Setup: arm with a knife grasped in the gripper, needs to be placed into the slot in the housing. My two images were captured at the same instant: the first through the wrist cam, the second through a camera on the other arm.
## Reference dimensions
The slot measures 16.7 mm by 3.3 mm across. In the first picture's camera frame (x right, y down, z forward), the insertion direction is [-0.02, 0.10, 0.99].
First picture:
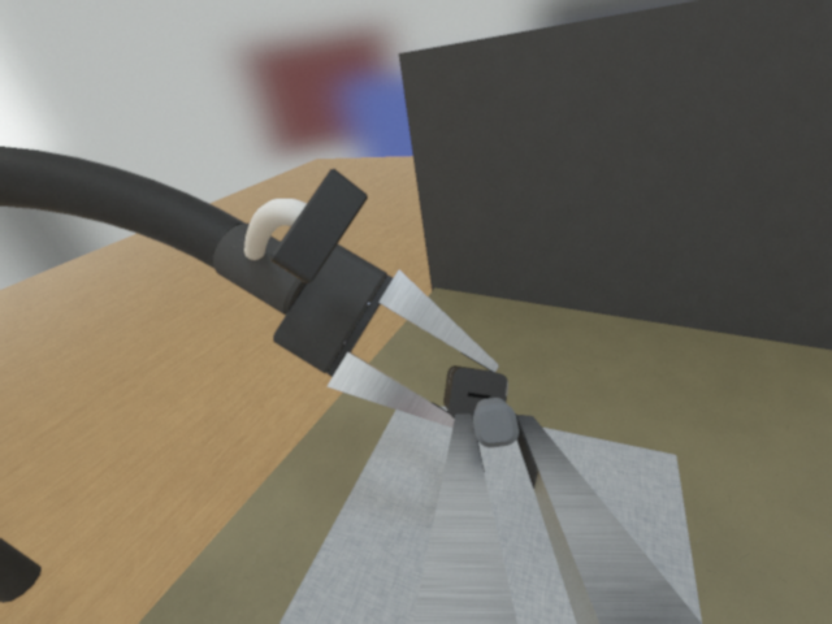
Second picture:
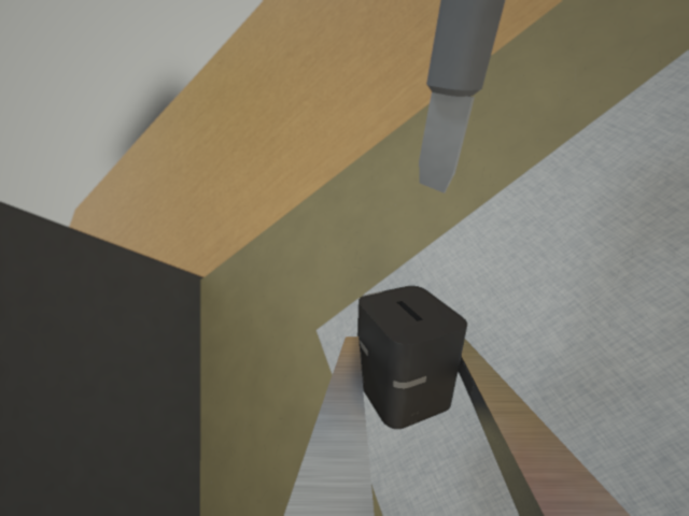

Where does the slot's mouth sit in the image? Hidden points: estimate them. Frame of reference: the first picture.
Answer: [479, 395]
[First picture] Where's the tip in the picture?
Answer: [491, 409]
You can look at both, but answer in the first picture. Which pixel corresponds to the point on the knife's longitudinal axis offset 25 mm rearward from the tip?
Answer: [491, 412]
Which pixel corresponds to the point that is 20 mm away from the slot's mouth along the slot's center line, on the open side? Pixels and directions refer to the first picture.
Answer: [484, 399]
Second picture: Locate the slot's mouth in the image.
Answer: [409, 310]
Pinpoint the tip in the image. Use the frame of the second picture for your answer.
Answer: [431, 187]
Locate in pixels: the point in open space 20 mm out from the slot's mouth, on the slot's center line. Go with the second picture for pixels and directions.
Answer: [413, 270]
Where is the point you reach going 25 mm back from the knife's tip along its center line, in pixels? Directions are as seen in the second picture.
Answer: [447, 115]
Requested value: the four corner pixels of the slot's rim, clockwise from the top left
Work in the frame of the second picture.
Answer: [396, 302], [402, 300], [423, 319], [417, 321]
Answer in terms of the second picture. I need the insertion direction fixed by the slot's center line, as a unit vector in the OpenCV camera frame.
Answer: [-0.01, 0.92, 0.40]
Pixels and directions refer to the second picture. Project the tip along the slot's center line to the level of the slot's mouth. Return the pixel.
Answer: [416, 313]
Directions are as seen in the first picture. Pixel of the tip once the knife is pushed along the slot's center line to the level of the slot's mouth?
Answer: [474, 397]
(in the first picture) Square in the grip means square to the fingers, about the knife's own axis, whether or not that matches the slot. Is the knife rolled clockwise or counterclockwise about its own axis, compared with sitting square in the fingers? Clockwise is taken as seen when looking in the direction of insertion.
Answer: counterclockwise
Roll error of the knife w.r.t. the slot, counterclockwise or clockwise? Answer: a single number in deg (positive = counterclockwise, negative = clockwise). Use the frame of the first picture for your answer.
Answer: 17
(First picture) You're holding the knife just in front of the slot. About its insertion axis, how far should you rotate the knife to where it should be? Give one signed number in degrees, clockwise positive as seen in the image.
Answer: +17°
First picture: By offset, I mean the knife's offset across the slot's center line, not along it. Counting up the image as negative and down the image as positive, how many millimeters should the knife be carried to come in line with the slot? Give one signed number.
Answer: -1.3 mm
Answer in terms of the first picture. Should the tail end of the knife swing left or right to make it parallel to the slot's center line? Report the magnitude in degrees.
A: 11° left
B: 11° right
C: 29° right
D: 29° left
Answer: B
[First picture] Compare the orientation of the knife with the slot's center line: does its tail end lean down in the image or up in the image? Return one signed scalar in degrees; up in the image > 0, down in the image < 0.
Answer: 5
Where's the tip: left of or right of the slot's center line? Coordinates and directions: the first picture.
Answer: left
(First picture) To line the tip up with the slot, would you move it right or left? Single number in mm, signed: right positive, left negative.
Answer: 3.1
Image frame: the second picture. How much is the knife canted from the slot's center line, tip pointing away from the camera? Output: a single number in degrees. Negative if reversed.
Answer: 11
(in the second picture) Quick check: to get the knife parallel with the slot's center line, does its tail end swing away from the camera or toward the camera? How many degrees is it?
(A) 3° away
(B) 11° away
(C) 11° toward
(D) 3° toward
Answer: B
